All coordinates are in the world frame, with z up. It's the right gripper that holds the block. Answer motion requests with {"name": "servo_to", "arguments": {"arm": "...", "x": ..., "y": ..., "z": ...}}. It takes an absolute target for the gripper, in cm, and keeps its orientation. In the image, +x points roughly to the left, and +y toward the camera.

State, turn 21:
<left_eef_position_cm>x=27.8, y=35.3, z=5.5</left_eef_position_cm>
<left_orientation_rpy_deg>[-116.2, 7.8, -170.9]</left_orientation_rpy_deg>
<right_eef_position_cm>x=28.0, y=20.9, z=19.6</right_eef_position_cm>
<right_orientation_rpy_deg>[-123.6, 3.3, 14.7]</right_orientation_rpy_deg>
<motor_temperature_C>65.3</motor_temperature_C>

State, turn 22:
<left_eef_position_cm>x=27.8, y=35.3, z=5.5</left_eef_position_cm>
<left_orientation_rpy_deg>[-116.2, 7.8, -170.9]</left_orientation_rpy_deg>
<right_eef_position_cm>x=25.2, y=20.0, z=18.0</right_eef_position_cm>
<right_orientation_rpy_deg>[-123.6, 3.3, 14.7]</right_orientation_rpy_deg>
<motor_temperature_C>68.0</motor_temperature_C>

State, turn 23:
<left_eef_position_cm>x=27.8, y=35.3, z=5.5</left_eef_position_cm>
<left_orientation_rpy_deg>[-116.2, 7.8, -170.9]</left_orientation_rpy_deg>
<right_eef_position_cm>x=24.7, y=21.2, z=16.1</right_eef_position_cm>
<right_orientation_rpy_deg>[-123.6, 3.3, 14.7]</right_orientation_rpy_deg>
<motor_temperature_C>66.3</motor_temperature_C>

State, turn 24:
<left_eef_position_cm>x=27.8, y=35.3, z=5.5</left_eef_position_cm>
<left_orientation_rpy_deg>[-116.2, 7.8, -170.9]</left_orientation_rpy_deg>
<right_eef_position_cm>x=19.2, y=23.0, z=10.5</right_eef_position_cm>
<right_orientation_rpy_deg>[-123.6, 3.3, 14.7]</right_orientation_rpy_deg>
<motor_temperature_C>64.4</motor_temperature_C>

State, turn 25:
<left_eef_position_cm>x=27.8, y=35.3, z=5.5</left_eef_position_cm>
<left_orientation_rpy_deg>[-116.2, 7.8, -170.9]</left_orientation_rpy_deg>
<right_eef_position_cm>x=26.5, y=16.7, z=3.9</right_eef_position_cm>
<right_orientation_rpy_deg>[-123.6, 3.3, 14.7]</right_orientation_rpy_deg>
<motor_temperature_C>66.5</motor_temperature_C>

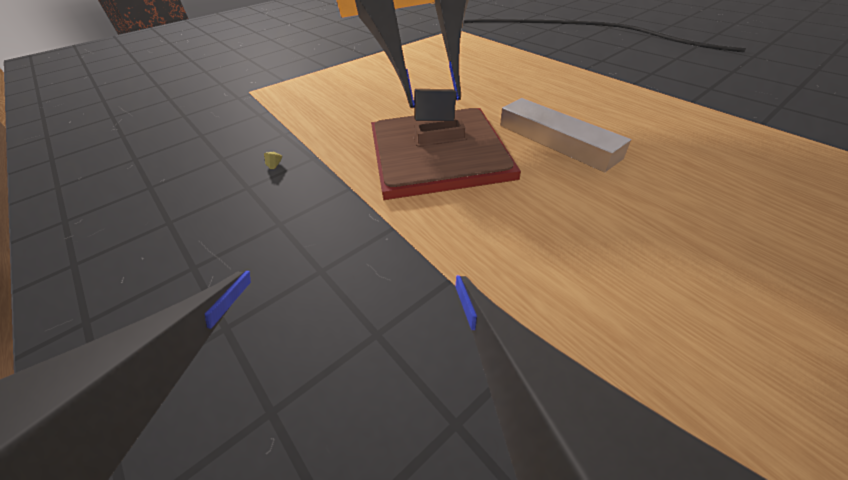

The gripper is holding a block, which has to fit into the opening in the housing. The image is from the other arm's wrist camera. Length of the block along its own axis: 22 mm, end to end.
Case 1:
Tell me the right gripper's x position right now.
26.5 cm

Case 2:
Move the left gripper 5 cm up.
{"name": "servo_to", "arguments": {"arm": "left", "x": 27.8, "y": 35.3, "z": 10.5}}
